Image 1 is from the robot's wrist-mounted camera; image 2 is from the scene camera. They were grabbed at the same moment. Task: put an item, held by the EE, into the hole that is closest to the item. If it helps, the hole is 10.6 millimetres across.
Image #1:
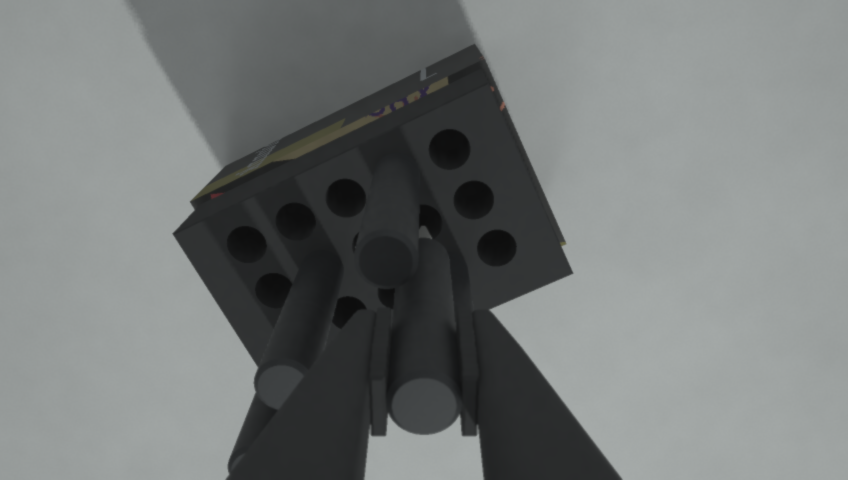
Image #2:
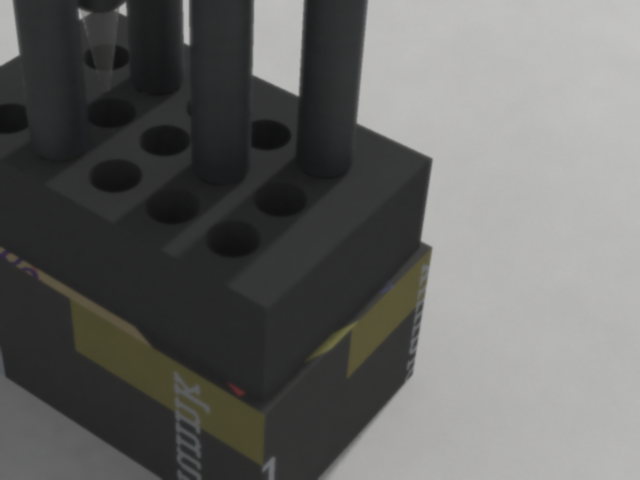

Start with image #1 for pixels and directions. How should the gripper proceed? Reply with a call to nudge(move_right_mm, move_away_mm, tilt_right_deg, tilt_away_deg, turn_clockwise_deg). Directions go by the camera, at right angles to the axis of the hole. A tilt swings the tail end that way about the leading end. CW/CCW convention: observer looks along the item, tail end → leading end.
nudge(-0.3, 0.7, 0, 0, 0)
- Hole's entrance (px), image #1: (422, 223)
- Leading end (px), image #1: (423, 228)
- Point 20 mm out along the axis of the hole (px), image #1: (422, 251)
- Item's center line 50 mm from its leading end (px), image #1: (423, 316)
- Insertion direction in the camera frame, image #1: [0.00, -0.35, 0.94]
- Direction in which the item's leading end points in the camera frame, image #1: [0.00, -0.35, 0.94]
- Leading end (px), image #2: (105, 89)
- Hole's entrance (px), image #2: (110, 113)
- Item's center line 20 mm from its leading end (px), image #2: (99, 6)
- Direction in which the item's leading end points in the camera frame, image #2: [-0.05, 0.74, 0.67]
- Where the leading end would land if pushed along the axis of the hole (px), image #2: (107, 113)
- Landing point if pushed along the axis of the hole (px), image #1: (423, 221)
